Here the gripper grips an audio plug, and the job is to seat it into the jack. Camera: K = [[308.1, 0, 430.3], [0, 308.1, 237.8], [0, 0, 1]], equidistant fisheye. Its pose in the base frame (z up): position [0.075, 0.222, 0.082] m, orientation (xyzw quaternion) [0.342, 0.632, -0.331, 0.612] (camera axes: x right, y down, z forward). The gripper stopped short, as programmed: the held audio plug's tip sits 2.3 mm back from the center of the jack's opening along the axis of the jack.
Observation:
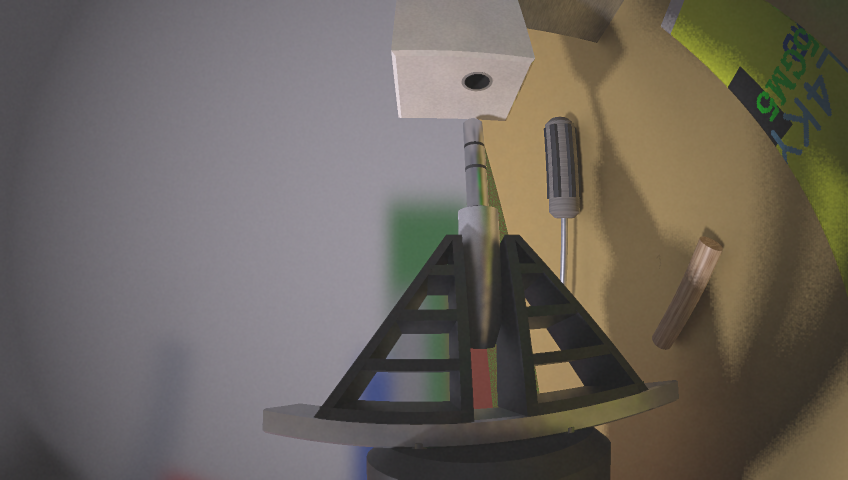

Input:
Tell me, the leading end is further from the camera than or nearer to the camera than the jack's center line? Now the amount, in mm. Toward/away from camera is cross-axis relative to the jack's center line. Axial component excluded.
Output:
further, 17.3 mm
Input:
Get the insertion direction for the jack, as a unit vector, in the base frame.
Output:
[-0.72, -0.70, 0.00]
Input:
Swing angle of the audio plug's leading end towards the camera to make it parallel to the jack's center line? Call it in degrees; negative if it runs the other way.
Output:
0.0
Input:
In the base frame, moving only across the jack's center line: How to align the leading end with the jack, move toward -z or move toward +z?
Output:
+z
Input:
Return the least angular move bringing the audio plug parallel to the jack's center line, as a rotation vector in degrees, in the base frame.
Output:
[0, 0, 0]
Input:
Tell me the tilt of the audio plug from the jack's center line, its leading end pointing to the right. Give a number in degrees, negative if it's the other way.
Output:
0.0
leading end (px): [472, 121]
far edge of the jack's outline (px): [477, 89]
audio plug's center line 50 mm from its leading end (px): [480, 282]
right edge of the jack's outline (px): [489, 81]
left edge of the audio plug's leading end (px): [465, 122]
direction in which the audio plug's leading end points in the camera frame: [-0.01, -0.98, 0.19]
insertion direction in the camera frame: [-0.01, -0.98, 0.19]
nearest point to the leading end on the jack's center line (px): [477, 87]
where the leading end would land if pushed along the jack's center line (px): [472, 116]
